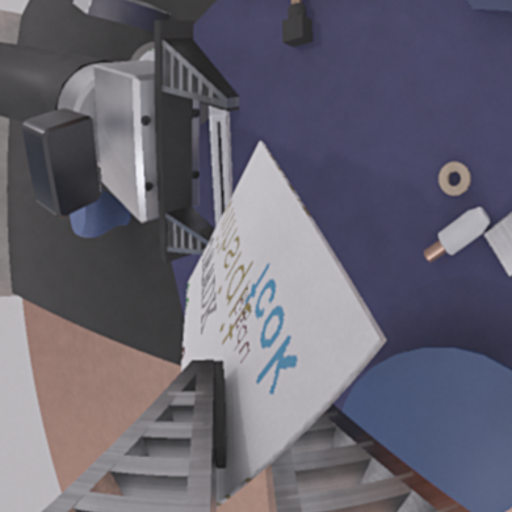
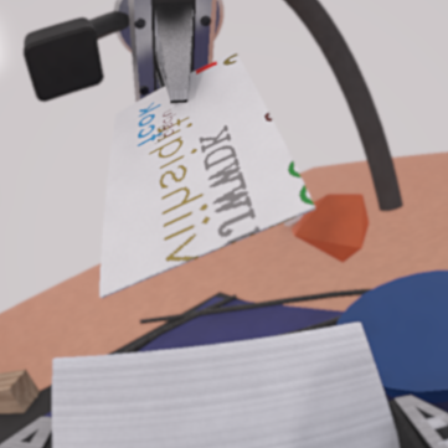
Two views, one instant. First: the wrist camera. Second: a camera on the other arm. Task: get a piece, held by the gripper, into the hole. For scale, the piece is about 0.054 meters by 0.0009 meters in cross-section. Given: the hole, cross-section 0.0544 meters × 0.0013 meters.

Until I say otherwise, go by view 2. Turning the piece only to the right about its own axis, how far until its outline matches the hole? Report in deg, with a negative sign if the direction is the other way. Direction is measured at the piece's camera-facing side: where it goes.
28

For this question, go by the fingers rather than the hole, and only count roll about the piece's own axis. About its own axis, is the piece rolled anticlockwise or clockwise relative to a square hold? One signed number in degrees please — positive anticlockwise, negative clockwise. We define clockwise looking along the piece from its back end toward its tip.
-28

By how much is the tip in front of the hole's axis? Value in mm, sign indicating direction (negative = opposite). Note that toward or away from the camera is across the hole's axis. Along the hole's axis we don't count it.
0.1

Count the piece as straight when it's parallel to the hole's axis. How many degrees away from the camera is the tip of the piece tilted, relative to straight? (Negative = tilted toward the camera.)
-2°
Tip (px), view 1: (222, 217)
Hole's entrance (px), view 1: (222, 194)
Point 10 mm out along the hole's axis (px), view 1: (222, 205)
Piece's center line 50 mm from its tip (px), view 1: (232, 317)
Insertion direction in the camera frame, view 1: [-0.01, -0.29, 0.96]
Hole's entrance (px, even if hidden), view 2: (211, 349)
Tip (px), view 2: (197, 257)
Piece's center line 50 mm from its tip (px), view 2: (179, 130)
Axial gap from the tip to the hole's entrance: 21.1 mm
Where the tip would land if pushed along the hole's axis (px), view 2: (211, 349)
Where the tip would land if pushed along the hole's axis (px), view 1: (222, 194)

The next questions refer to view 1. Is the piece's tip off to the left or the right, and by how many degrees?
The left, 2°

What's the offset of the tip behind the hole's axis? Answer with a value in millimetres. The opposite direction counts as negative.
-0.1
